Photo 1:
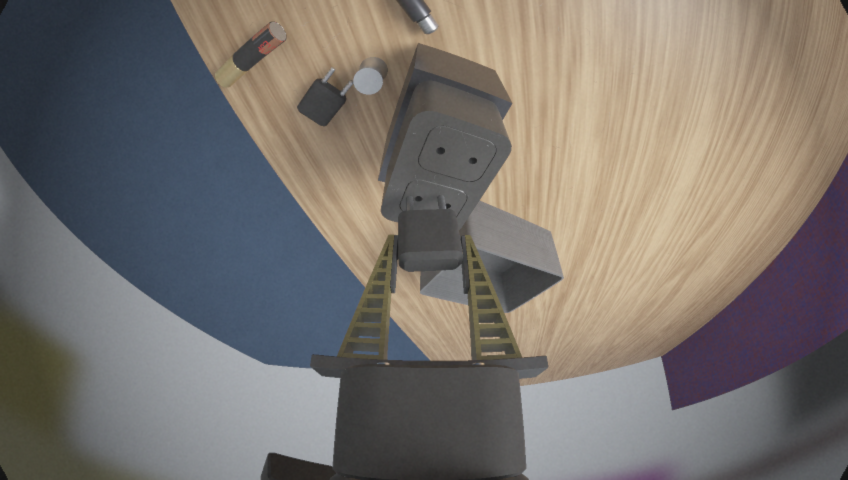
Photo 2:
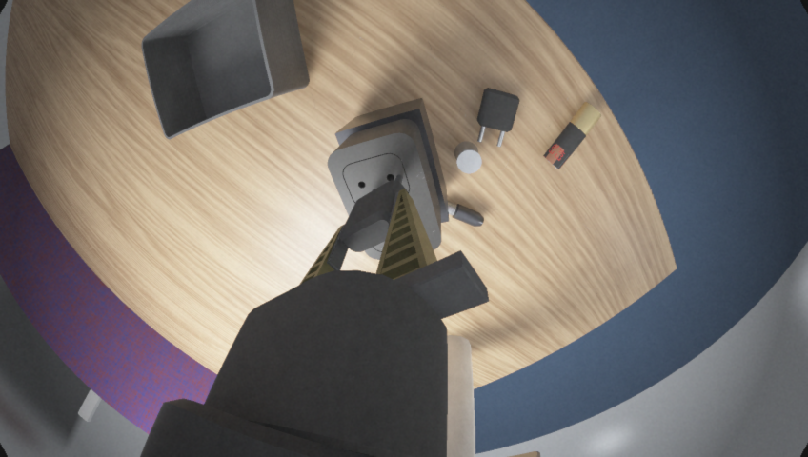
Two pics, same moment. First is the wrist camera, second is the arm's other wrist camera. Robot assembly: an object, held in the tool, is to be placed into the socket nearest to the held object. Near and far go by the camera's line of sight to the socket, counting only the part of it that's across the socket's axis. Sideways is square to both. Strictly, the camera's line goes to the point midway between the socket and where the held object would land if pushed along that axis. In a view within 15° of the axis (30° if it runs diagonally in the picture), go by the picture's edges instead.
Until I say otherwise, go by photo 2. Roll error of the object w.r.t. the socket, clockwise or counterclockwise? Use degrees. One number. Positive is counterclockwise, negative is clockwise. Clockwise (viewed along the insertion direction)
18
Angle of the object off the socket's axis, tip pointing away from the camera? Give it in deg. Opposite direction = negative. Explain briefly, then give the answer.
Tip at [387, 184]
50 mm back along its center line: [368, 236]
If it were straight, that would be at [371, 229]
The difference has a component of 7.3 px away from the camera
At about 1.72 px/mm, that's 7.3 / 1.72 = 4.2 mm
Its rear end leans asin(4.2 / 50) = 5° that way, so its tip points toward the camera
Answer: -5
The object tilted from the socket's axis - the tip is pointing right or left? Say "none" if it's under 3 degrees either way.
none
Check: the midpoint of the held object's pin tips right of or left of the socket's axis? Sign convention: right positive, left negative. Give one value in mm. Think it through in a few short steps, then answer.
Tip at [387, 184], socket at [375, 181]
Gap along the axis ≈ 1.0 mm
Pushed straight in, it lands at [387, 183]
Its miss has a component of 11.8 px right
Scale that way ≈ 1.62 px/mm
Offset = 11.8 / 1.62 = 7.3 mm
Answer: 7.3
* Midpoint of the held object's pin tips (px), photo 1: [425, 197]
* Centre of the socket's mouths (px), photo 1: [433, 202]
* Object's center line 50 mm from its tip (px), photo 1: [431, 264]
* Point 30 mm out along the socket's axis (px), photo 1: [433, 240]
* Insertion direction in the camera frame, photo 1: [0.02, -0.79, 0.61]
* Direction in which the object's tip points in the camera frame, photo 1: [-0.06, -0.76, 0.64]
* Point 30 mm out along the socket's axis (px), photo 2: [365, 204]
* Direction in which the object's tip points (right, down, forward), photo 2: [0.13, -0.61, 0.78]
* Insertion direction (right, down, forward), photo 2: [0.09, -0.55, 0.83]
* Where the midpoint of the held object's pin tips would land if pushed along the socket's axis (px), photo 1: [425, 196]
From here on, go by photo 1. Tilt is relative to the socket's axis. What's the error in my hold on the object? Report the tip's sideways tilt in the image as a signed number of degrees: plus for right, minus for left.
-4°
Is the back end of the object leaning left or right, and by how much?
Right, 4°
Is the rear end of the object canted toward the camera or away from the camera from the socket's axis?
Toward
